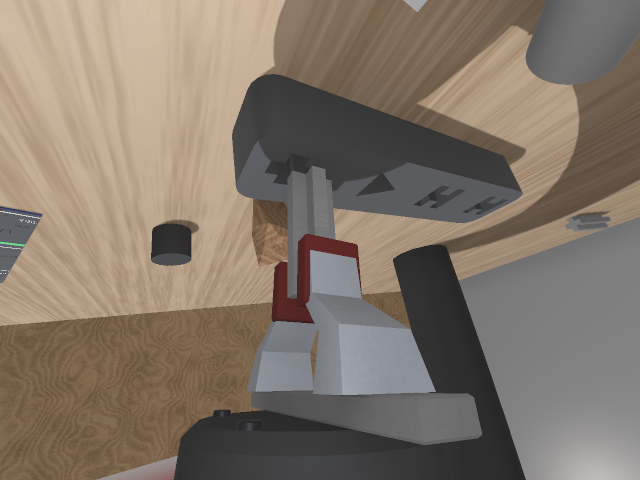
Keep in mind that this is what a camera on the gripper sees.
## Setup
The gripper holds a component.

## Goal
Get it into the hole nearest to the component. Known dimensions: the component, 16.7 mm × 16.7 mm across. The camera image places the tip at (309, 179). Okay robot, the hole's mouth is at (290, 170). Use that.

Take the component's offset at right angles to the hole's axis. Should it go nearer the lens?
Yes
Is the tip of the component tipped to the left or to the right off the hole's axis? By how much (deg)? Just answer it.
7° right
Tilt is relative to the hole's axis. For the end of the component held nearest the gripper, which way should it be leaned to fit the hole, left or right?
right
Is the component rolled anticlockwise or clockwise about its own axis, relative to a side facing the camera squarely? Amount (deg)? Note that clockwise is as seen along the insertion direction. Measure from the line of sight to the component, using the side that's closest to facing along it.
26° clockwise
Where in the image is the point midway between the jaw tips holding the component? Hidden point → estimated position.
(312, 256)
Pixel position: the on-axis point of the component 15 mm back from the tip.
(310, 212)
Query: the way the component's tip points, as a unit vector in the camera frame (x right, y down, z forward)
[-0.05, -0.92, 0.40]
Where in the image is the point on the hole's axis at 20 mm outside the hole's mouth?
(298, 215)
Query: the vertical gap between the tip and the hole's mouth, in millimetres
3.9
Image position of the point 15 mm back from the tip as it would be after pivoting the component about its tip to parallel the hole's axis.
(315, 212)
